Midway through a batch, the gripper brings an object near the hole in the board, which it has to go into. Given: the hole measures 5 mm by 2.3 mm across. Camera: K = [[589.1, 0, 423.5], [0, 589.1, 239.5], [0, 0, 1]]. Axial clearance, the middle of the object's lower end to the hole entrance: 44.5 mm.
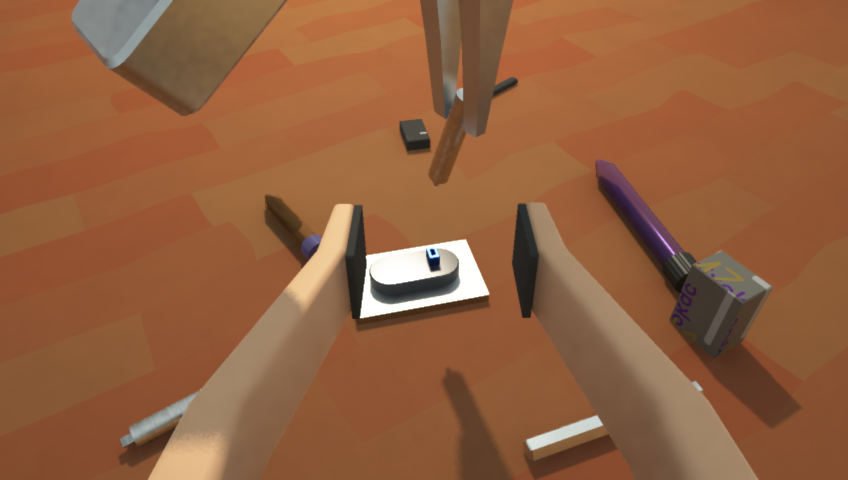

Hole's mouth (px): [432, 252]
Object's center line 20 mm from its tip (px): [447, 150]
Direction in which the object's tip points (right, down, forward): [-0.25, 0.64, 0.73]
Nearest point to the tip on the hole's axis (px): [433, 179]
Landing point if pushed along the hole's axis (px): [434, 256]
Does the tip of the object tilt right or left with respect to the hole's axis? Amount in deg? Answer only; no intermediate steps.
15° left
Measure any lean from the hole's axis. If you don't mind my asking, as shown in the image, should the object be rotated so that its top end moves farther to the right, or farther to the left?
Its top end should move 15° farther to the left.
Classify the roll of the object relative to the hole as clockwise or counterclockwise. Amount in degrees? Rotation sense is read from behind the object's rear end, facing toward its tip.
Can't tell exactly from this view: somewhere between 22° clockwise and 16° counterclockwise. A closer look or another angle would help.
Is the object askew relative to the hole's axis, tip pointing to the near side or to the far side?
Far side
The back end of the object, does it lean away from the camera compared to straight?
No
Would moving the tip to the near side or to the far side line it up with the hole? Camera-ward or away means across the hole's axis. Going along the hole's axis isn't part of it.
Far side
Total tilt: 16°
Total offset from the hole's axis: 0.31 cm
